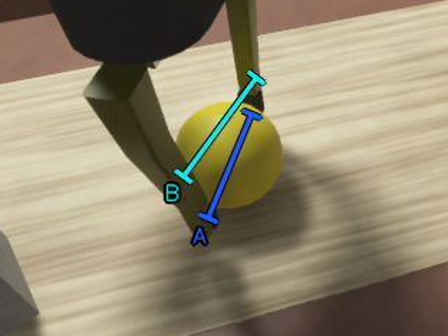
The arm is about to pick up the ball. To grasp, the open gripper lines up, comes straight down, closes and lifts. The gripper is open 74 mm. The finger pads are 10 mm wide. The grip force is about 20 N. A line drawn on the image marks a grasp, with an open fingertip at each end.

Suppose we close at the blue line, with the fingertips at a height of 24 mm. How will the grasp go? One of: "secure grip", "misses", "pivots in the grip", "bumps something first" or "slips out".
secure grip
